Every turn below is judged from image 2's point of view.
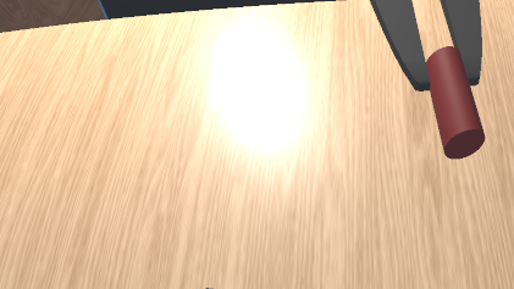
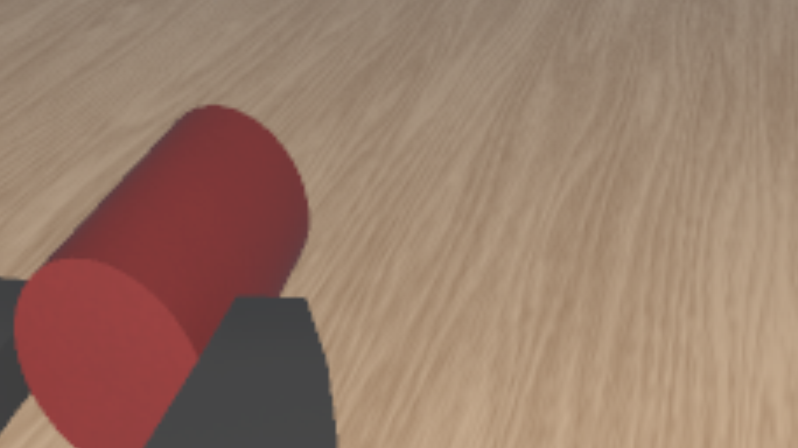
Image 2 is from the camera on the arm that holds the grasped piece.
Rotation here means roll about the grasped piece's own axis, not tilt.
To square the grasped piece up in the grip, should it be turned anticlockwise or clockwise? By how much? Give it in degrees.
clockwise, 21°
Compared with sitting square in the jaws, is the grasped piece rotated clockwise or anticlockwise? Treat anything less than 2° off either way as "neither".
anticlockwise
